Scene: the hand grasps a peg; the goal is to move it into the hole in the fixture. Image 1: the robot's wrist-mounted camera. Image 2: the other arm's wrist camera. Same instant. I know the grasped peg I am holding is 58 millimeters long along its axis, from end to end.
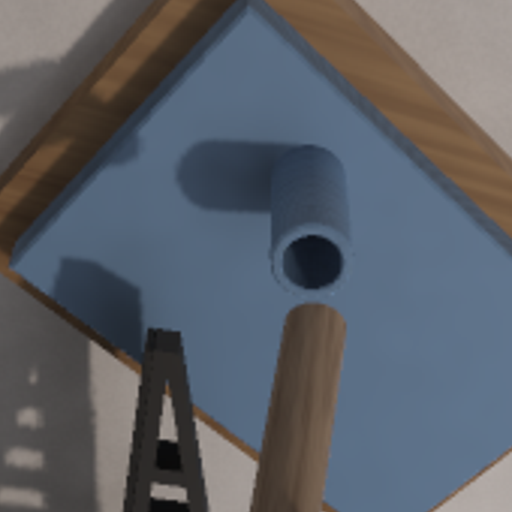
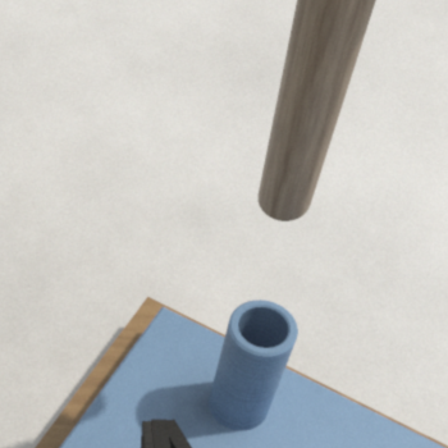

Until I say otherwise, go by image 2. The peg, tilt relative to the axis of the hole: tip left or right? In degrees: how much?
right, 1 degree
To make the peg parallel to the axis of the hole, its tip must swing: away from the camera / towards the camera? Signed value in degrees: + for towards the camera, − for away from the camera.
13
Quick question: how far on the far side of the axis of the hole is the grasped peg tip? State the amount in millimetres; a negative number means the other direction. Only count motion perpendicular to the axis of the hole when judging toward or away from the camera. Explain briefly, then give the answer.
Image 2: tip at x=284, y=198, hole at x=263, y=326
Image 1: tip at x=315, y=326, hole at x=312, y=263
Let g be the gap along the axis, d the offset away from image 2's camera, and s the offset to the right in image 2
s ≈ -2.6 mm
In image 2 it looks 17.6 mm out along the axis: 0.61 g + 0.8 d + 0.01 s = 17.6
In image 1 it looks 7.2 mm out along the axis: 0.48 g - 0.73 d + 0.48 s = 7.2
Solving: g = 23.7 mm, d = 4.0 mm
Final answer: 4.0
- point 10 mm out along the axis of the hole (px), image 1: x=313, y=302
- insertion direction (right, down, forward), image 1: [-0.03, -0.63, 0.77]
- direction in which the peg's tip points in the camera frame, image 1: [0.10, -0.77, 0.64]
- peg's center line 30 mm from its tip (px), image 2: x=325, y=40
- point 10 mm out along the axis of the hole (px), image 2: x=276, y=287
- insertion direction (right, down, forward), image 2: [-0.02, 0.52, 0.85]
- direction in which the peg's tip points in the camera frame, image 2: [0.07, 0.32, 0.94]
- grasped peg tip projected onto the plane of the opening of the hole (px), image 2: x=254, y=302
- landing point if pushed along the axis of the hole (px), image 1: x=311, y=230
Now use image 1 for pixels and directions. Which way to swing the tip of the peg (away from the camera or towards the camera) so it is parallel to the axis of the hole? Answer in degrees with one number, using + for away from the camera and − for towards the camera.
11
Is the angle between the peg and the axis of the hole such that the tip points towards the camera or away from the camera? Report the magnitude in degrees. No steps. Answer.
towards, 11 degrees
